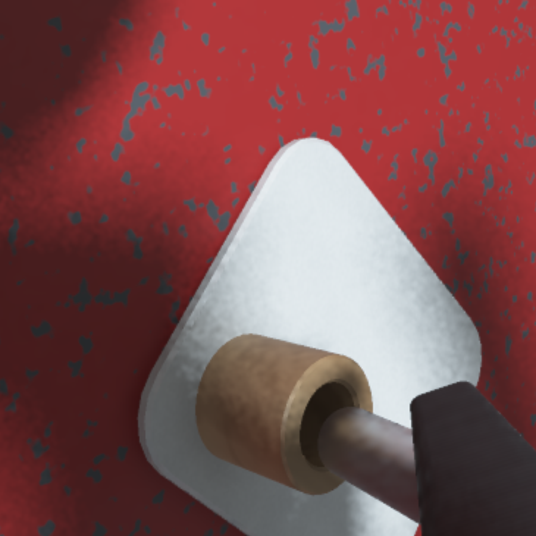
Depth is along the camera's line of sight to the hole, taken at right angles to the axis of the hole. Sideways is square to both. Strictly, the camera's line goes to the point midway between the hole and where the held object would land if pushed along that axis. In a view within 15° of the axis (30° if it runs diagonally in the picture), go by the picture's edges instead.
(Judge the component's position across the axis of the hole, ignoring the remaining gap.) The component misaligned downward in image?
Yes
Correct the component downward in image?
No
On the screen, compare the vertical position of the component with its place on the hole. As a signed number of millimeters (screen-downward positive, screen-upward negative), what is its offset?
+1 mm
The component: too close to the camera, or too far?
Too far
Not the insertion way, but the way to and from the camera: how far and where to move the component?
1 mm closer to the camera
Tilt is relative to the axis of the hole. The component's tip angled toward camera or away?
away
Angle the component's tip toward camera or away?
toward
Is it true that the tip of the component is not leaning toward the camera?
Yes
